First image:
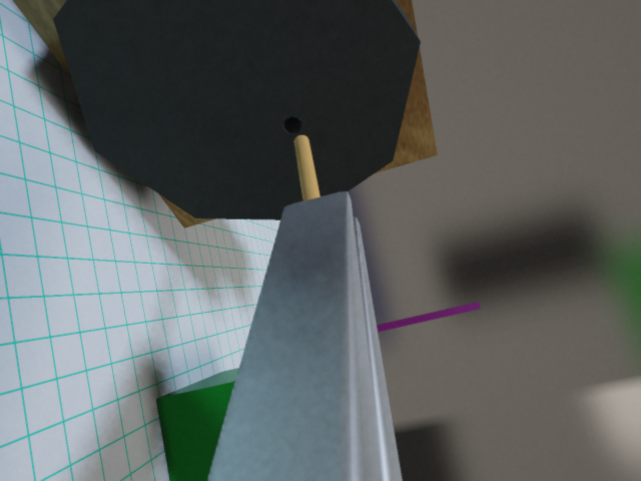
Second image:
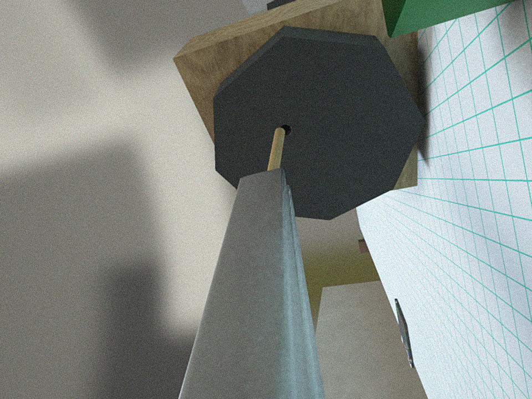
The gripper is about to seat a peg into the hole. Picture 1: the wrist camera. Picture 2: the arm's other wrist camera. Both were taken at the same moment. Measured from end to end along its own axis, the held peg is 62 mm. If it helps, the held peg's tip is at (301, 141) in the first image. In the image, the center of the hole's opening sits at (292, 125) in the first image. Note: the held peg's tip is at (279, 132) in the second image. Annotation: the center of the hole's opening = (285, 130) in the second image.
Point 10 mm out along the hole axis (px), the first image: (293, 144)
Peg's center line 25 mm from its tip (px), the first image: (310, 192)
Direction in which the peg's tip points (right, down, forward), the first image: [-0.12, -0.67, 0.73]
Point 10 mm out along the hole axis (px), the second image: (284, 141)
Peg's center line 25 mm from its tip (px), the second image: (274, 166)
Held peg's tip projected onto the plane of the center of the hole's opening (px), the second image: (280, 126)
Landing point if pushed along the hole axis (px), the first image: (301, 131)
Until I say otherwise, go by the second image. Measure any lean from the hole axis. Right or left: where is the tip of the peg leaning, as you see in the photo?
right
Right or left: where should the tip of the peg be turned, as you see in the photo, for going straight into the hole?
left
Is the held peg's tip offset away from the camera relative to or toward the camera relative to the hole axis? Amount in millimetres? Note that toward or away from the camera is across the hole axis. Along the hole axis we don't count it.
Toward, 2.2 mm
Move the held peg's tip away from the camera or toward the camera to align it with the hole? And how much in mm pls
Away, 2.2 mm
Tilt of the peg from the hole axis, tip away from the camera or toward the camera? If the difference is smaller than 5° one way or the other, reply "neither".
neither
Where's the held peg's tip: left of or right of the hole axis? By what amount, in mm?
Left, 2.4 mm
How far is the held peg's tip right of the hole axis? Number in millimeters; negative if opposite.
-2.4
